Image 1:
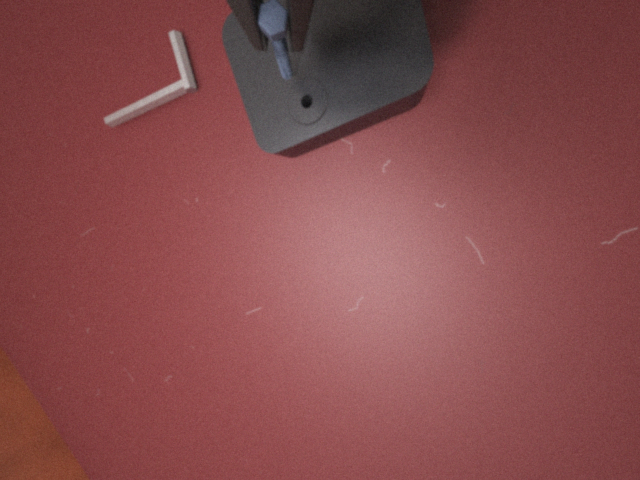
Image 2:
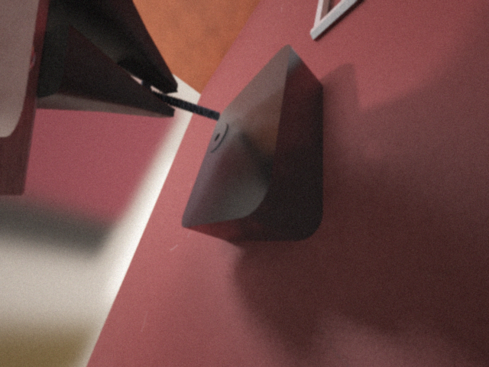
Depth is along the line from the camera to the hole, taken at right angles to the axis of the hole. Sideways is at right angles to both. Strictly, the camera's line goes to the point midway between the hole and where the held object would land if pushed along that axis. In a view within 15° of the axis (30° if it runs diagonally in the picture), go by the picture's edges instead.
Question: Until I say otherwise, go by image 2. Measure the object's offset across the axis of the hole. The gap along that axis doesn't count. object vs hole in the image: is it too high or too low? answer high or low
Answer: high
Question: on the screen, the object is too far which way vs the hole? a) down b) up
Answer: b
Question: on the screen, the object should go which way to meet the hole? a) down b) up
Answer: a
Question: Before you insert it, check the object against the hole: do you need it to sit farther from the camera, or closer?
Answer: Farther
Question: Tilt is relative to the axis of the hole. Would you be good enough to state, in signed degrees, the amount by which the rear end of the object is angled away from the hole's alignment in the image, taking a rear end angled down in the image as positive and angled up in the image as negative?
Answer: +17°
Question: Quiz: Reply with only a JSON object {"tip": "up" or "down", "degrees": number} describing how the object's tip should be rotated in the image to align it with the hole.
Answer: {"tip": "down", "degrees": 17}
